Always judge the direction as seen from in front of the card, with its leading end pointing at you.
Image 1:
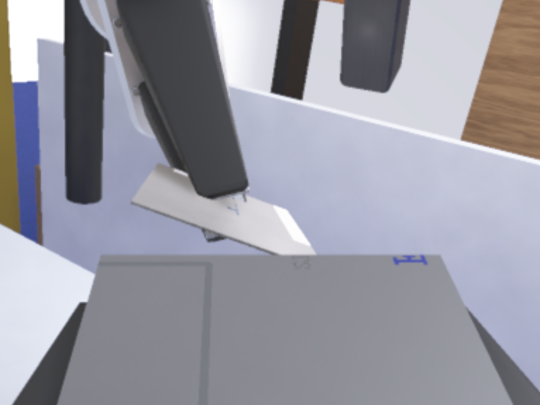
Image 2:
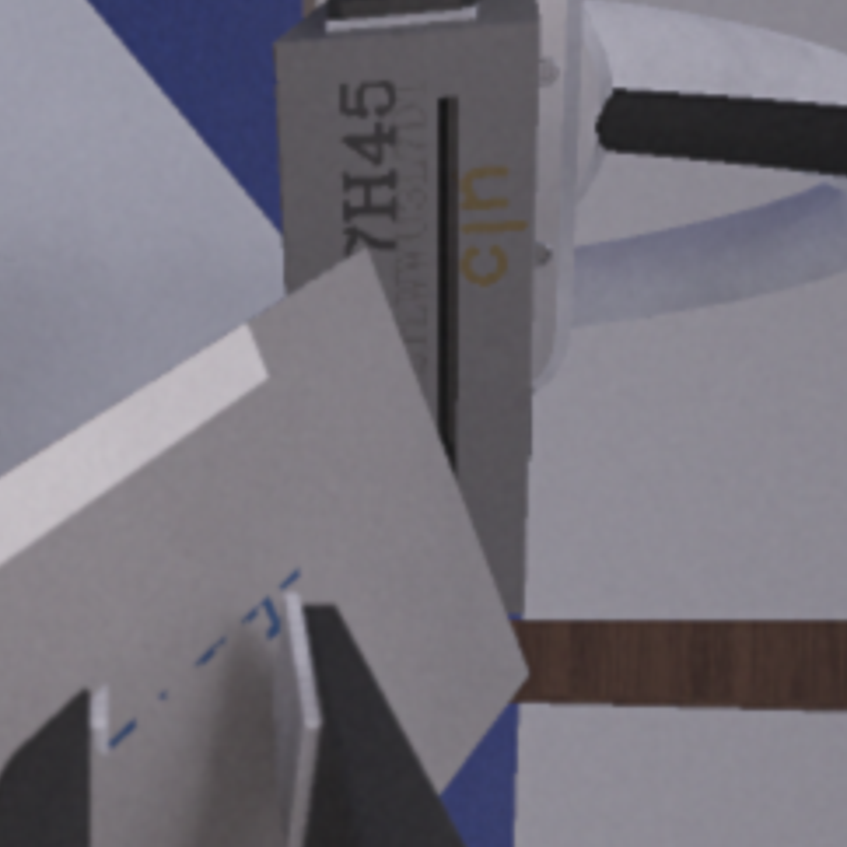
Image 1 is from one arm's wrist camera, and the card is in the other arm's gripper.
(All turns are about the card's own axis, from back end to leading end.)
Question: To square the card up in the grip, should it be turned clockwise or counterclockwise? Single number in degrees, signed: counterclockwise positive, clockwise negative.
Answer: 29.1
